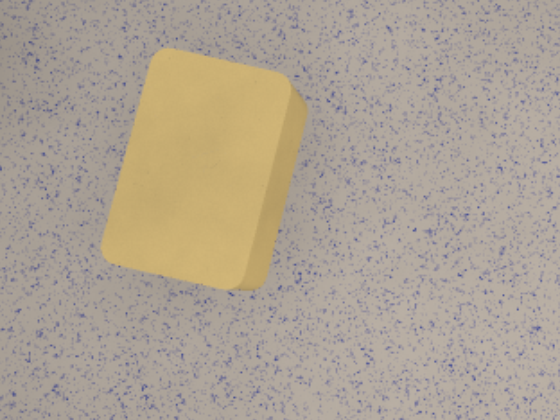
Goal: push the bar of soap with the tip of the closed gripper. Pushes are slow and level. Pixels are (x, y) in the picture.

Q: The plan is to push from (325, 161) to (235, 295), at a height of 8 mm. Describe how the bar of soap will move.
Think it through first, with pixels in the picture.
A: In the picture, it goes mostly down.
The center of mass is at (211, 174). Projected to the push's height, it's at (216, 176).
The push's line passes right of the center of mass.
Pushing down, right of the center of mass, turns it clockwise.
Answer: It slides, and turns clockwise by about 10° (seen from above).
